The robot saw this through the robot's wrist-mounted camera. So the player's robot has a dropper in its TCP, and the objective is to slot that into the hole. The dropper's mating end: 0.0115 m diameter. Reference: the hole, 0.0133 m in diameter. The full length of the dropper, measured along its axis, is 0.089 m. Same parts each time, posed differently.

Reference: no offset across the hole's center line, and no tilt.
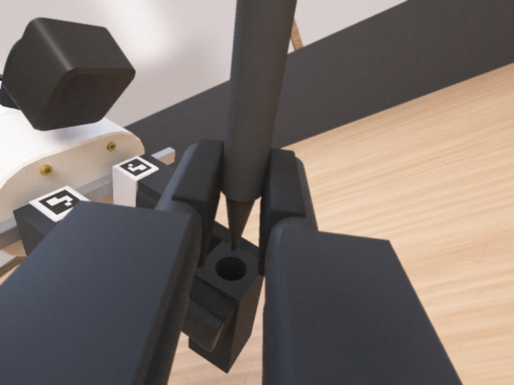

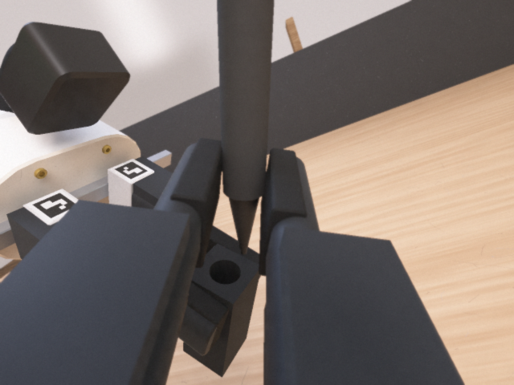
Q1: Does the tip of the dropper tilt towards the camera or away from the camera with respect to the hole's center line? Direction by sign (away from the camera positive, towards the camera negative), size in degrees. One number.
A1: -3
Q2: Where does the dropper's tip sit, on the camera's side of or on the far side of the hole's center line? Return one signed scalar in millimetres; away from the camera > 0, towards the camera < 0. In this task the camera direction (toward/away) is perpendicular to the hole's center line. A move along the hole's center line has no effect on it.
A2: -1
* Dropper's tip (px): [243, 252]
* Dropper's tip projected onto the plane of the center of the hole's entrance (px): [239, 275]
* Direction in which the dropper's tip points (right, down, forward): [-0.02, 0.87, 0.49]

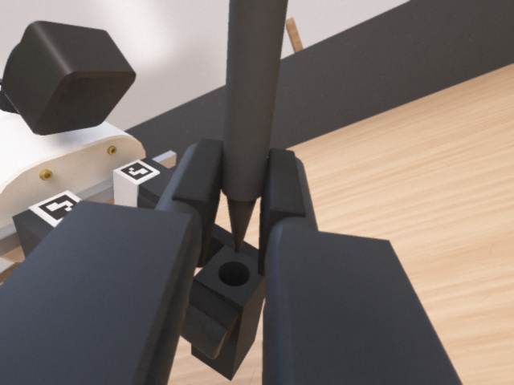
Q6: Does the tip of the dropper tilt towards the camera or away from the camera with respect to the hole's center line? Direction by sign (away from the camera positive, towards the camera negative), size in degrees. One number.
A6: -2
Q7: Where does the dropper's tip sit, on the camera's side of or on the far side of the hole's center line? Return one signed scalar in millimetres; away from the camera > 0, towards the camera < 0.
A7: 2
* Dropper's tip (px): [237, 250]
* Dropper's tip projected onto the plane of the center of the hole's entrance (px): [234, 270]
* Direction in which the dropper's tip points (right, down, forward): [-0.09, 0.85, 0.52]

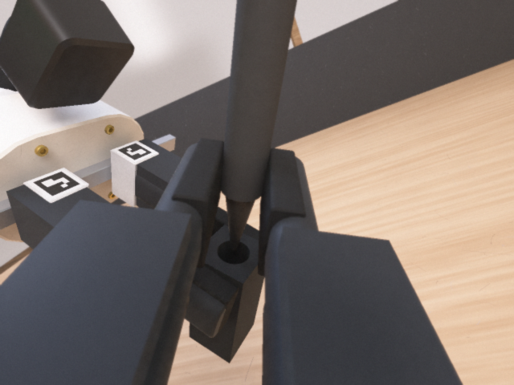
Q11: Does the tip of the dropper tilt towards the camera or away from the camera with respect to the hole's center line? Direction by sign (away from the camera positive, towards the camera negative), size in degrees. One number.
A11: 0
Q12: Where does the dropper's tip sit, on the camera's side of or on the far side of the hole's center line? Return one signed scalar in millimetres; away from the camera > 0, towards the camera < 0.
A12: 0
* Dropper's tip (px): [233, 248]
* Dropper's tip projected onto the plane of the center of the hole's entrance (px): [233, 252]
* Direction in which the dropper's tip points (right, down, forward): [-0.13, 0.83, 0.54]

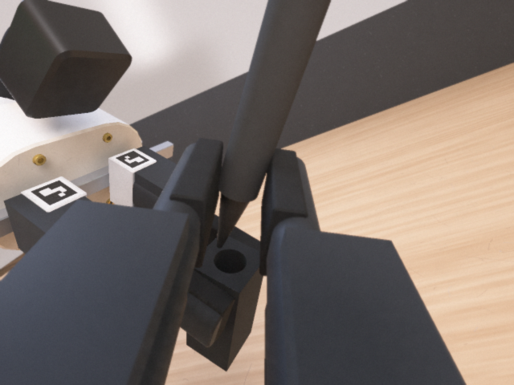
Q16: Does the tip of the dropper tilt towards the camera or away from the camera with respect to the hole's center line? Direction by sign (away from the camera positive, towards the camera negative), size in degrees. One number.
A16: 1
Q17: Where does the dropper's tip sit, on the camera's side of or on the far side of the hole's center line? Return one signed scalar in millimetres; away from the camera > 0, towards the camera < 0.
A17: 2
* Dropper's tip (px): [219, 246]
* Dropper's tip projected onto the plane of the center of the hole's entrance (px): [218, 256]
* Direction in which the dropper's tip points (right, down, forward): [-0.29, 0.80, 0.53]
